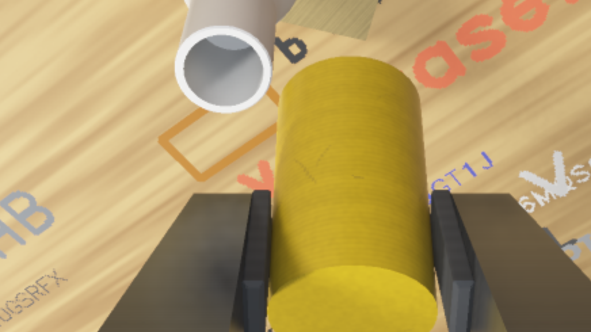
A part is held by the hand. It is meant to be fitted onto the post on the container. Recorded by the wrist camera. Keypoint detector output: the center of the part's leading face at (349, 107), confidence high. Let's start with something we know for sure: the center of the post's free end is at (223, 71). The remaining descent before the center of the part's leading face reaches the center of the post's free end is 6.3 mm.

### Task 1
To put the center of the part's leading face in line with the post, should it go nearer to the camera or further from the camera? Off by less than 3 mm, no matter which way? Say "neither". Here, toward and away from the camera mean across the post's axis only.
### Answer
neither

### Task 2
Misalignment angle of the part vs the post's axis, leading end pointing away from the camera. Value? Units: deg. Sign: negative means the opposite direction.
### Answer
-15.4

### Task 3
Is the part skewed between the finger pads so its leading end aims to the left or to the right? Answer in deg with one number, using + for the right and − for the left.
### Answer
1.0

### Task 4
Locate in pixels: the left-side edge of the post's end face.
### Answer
(174, 68)

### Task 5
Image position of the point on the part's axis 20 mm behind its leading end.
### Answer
(351, 235)

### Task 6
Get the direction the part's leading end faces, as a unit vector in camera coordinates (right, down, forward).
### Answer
[0.02, -0.76, 0.65]

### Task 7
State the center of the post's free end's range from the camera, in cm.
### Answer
12.4 cm

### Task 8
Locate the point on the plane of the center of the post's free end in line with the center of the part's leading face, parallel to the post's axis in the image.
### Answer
(347, 83)

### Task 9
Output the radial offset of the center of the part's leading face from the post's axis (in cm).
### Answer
1.6
